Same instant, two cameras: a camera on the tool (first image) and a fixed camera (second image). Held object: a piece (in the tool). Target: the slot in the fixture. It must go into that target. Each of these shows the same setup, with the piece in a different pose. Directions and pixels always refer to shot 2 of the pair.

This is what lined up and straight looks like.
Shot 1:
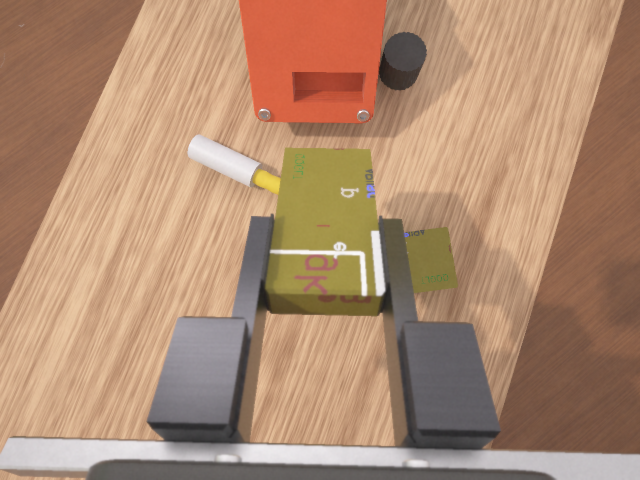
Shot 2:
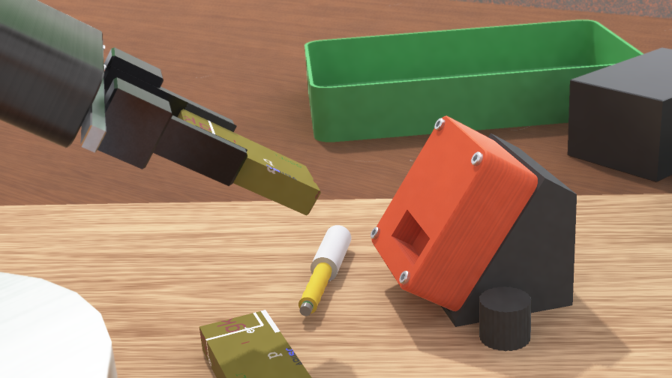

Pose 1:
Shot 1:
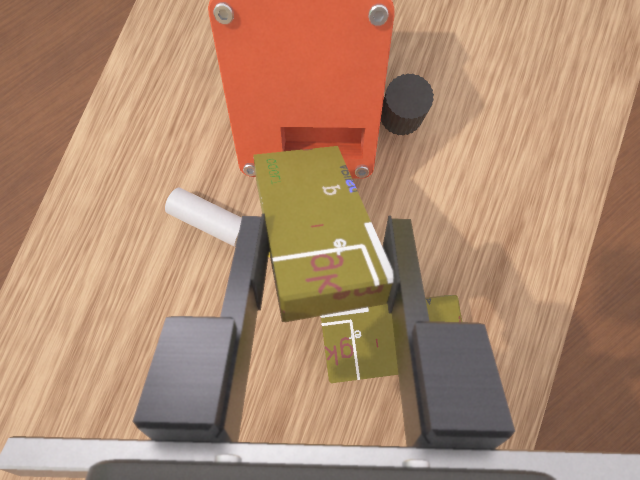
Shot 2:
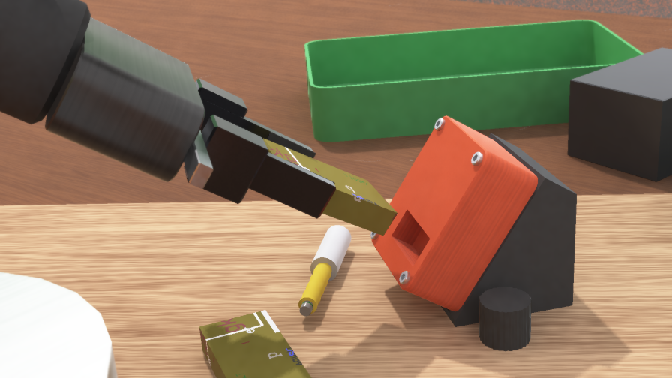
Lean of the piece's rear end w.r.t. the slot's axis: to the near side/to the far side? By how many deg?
near side, 13.9°
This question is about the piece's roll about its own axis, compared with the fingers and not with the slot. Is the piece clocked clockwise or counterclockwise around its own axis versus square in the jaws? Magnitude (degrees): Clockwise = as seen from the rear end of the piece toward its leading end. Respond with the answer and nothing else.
clockwise, 2.0°
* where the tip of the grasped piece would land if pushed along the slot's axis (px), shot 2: (407, 222)
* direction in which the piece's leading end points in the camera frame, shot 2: [0.76, 0.29, 0.58]
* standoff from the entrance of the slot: 18.3 mm

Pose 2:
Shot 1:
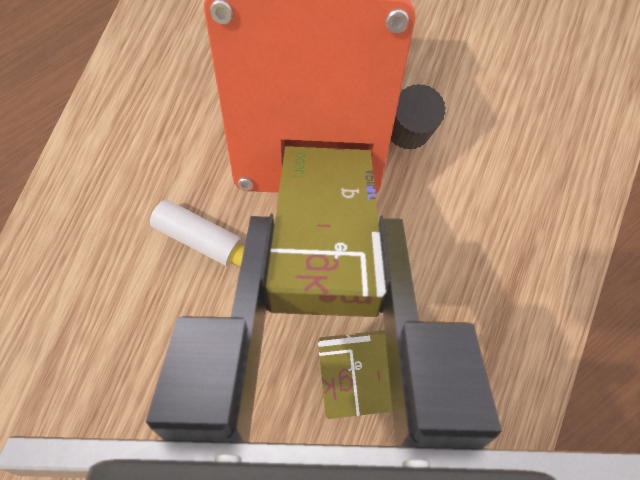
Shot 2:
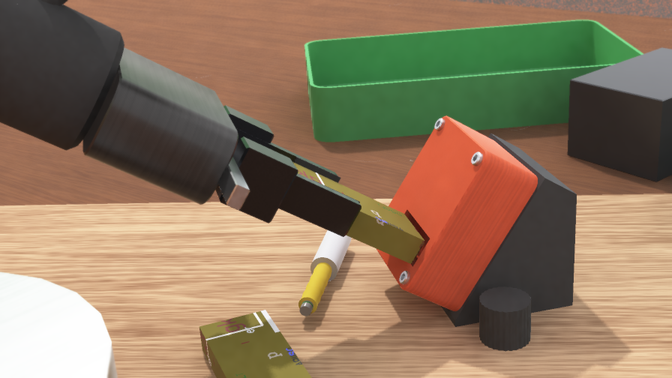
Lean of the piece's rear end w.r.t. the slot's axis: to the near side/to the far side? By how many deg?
near side, 0.1°
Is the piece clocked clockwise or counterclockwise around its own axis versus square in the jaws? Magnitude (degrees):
clockwise, 2.2°
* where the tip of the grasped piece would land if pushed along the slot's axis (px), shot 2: (409, 238)
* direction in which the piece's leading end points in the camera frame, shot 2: [0.84, 0.39, 0.38]
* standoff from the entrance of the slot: 0.2 mm
